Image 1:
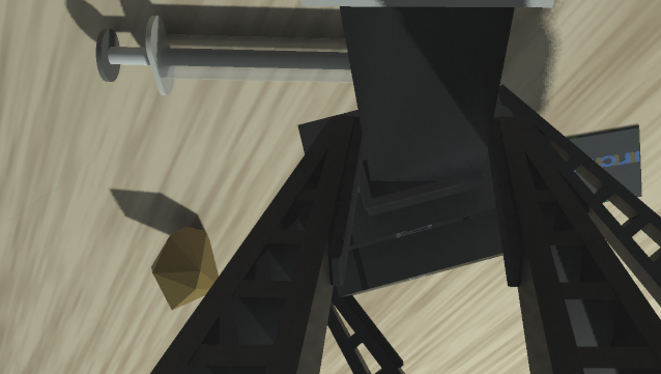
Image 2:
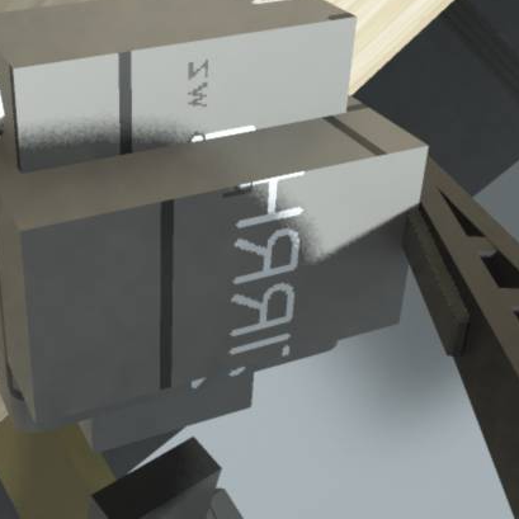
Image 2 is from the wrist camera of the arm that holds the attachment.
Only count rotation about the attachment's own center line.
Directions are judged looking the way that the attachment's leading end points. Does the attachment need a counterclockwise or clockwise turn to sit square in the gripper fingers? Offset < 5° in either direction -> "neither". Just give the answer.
Clockwise
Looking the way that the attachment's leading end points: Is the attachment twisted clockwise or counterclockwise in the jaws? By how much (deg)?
Counterclockwise, 24°
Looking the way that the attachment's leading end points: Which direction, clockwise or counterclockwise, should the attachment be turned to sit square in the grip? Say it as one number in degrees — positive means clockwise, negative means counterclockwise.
24
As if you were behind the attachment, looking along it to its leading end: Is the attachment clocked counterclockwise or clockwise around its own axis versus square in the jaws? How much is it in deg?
Counterclockwise, 24°
